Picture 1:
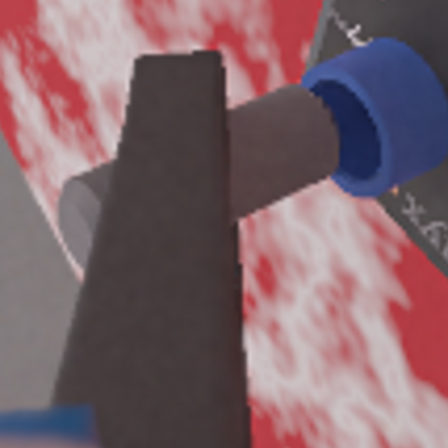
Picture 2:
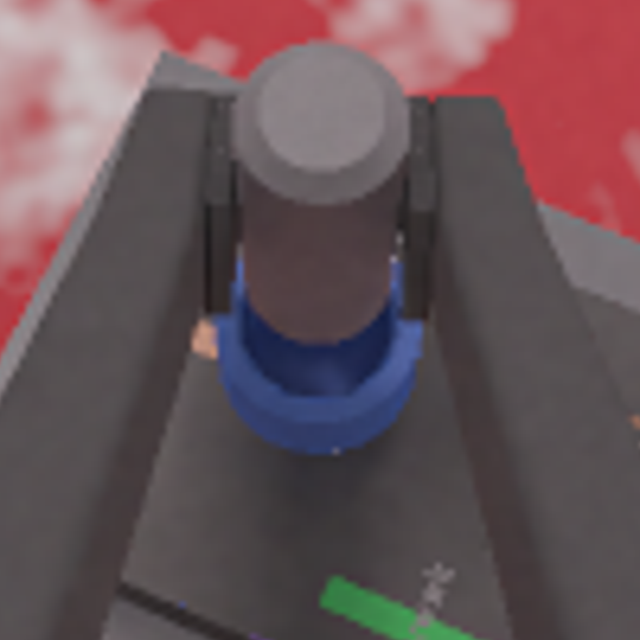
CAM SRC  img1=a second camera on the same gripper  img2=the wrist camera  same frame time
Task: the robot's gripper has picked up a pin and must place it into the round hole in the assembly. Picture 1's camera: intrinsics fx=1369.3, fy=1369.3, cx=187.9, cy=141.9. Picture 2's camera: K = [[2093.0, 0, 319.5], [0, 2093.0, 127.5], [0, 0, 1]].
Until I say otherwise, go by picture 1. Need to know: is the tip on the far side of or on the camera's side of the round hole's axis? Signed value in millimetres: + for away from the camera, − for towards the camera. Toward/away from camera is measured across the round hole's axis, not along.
3.0

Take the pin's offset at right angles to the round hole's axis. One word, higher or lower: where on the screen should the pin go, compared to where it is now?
lower

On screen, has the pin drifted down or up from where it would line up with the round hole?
Up
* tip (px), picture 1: [317, 126]
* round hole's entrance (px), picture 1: [343, 132]
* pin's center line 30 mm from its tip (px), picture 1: [131, 210]
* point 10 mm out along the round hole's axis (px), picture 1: [284, 160]
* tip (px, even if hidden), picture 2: [317, 279]
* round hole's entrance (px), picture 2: [317, 322]
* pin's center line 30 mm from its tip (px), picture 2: [320, 152]
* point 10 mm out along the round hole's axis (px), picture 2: [317, 286]
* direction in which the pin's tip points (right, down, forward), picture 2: [-0.01, 0.40, 0.92]
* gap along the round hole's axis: 1.3 mm
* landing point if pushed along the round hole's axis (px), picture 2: [317, 284]
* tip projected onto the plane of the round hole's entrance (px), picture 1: [325, 122]
